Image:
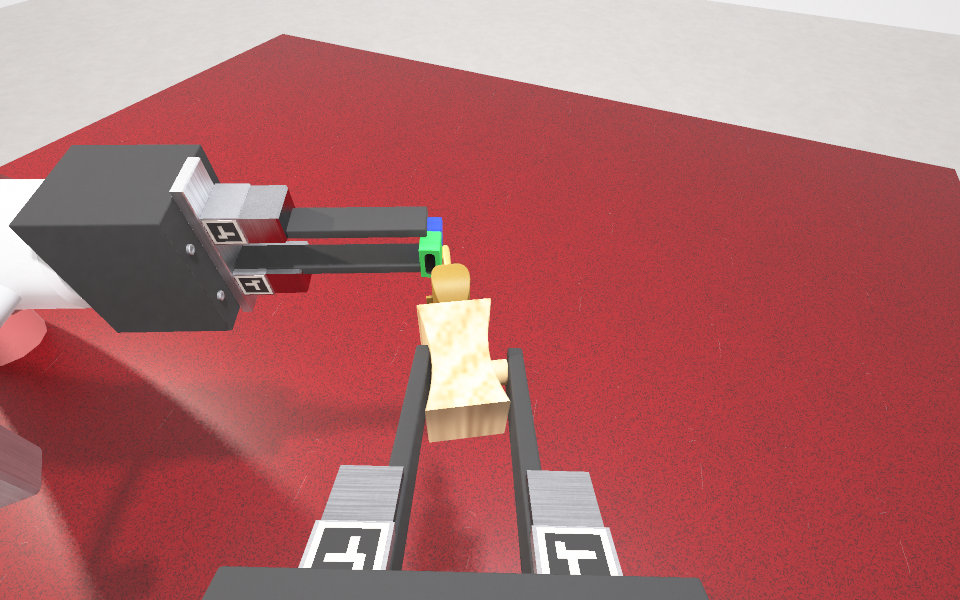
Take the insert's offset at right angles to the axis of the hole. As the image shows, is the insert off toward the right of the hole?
Yes
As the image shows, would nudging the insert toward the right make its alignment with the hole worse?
Yes
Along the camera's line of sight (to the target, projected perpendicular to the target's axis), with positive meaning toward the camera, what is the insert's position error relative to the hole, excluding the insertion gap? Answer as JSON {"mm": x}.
{"mm": 22}
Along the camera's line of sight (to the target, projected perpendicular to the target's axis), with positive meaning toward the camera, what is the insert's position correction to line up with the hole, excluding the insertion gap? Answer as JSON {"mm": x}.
{"mm": -22}
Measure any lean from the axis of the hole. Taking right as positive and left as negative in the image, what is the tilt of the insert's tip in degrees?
-8°
